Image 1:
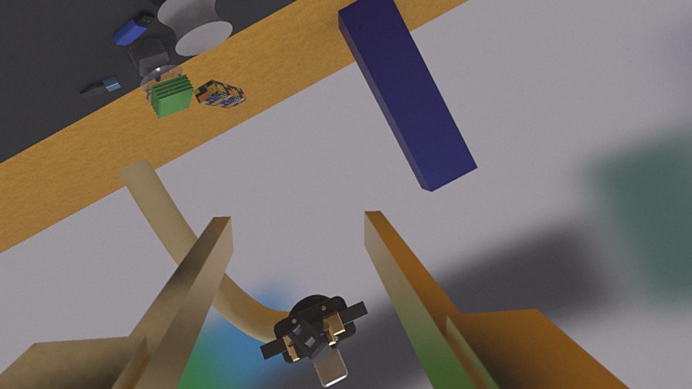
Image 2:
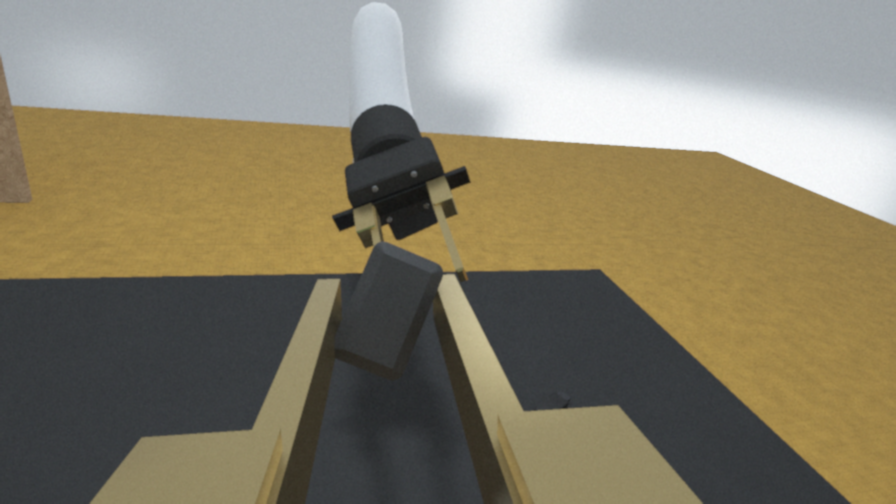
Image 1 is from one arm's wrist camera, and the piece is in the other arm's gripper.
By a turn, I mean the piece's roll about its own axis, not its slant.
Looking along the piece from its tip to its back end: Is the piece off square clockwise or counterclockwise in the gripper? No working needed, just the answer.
counterclockwise
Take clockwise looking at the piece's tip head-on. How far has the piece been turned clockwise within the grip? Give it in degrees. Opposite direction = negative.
-25
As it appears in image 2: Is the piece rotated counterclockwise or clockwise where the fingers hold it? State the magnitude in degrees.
clockwise, 25°
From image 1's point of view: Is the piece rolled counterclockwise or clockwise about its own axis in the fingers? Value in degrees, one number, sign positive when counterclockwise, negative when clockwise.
25
